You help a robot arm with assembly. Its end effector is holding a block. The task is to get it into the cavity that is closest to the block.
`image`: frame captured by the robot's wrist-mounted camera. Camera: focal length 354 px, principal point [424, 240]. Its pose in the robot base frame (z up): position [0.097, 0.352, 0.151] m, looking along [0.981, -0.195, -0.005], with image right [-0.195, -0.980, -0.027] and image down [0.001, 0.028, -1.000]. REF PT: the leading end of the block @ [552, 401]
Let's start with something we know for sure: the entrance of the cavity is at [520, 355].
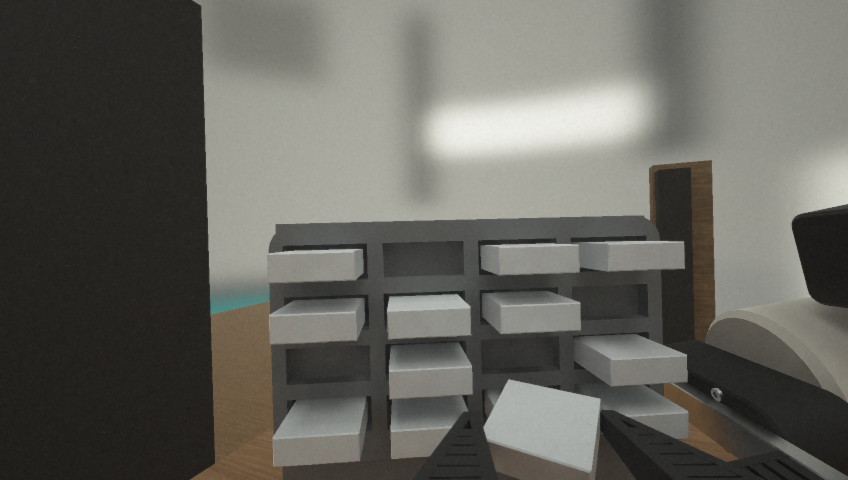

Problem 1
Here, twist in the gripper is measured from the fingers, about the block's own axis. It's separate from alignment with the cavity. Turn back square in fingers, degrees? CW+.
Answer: +5°
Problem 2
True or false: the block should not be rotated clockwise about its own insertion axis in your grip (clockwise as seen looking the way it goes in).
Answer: False
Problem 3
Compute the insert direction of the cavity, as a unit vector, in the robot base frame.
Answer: [0.99, -0.13, 0.00]
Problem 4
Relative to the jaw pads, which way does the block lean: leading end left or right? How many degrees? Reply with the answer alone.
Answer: right, 28°
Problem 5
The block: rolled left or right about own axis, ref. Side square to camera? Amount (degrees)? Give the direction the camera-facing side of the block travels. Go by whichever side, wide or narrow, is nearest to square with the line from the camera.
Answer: left, 15°
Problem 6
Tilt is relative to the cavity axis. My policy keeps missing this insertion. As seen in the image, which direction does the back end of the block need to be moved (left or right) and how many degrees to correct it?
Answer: Right, 33 degrees
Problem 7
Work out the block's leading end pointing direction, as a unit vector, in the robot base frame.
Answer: [0.72, -0.65, 0.22]
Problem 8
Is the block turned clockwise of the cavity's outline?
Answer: No.
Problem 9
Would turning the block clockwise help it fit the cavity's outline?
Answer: Yes.
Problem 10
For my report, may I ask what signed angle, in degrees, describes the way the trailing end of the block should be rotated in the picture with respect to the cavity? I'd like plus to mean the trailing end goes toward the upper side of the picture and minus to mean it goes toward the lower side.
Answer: +13°
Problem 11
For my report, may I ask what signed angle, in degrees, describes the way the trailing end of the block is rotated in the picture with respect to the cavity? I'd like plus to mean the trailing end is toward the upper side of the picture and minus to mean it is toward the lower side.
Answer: -13°
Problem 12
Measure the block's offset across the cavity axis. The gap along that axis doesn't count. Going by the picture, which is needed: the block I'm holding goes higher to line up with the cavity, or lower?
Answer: higher
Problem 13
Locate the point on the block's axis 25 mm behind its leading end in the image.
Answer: [534, 459]
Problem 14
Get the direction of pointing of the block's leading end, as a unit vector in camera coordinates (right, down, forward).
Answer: [0.49, -0.23, 0.84]
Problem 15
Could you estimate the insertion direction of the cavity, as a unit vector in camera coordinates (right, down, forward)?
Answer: [-0.07, 0.00, 1.00]
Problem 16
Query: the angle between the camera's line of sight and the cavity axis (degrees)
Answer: 26°
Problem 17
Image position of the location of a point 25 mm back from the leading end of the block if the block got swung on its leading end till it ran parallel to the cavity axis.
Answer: [595, 446]
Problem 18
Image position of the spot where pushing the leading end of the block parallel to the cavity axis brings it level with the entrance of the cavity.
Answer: [521, 368]
